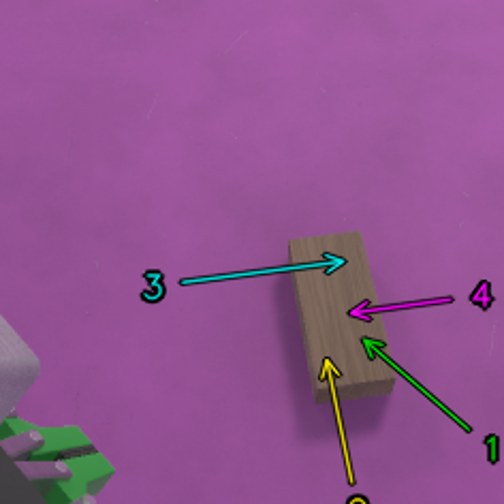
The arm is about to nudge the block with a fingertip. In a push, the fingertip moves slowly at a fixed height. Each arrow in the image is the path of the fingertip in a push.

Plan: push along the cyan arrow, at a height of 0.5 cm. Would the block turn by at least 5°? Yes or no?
Yes
